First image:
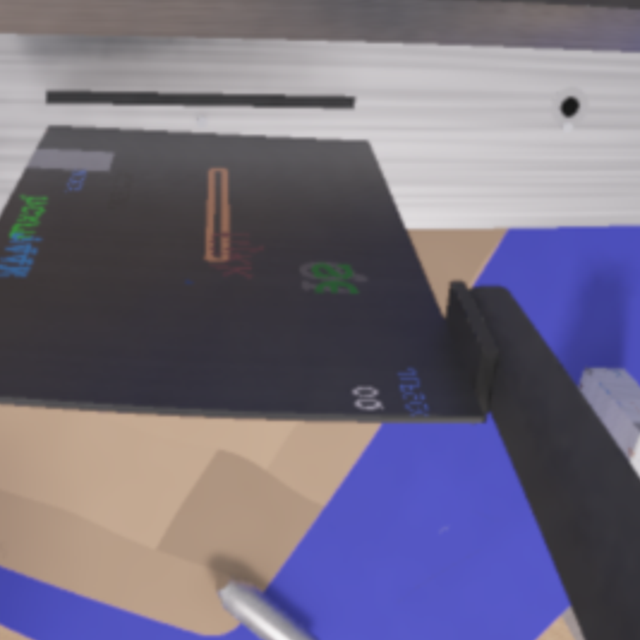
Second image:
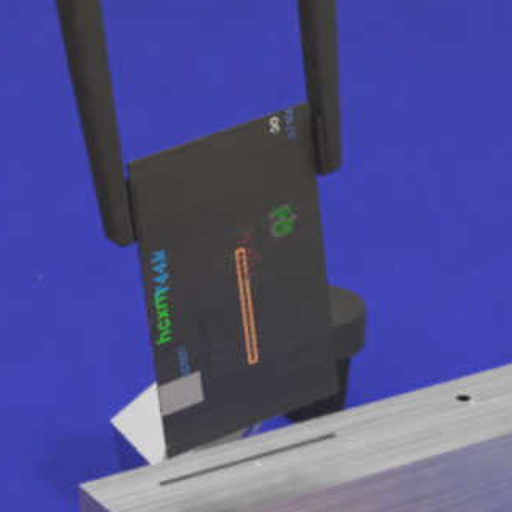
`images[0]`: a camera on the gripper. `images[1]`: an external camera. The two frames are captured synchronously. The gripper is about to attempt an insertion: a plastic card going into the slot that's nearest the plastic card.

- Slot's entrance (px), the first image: [202, 99]
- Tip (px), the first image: [208, 134]
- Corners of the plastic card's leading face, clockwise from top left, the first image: [57, 124], [360, 139], [360, 144], [57, 129]
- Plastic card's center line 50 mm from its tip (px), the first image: [203, 256]
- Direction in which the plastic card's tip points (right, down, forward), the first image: [0.00, -0.28, 0.96]
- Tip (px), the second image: [254, 424]
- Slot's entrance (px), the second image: [249, 459]
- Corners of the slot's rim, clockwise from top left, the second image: [157, 482], [332, 432], [338, 436], [161, 486]
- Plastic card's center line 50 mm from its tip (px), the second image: [234, 257]
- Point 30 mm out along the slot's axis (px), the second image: [248, 357]
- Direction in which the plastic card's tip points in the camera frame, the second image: [0.12, 0.91, 0.40]
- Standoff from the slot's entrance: 12 mm
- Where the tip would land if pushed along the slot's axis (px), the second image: [254, 463]
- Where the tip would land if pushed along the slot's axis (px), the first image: [202, 115]

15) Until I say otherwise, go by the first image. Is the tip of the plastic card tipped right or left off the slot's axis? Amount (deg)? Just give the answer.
Right, 6°

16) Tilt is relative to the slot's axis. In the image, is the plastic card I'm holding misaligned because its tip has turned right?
Yes

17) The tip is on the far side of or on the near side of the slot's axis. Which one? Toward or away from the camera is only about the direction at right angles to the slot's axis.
Far side

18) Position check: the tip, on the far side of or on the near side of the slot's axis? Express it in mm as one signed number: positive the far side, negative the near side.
3

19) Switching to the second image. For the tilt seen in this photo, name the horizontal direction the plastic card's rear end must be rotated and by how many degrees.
Right, 6°

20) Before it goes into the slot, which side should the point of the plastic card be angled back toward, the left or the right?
It should be angled back toward the left.
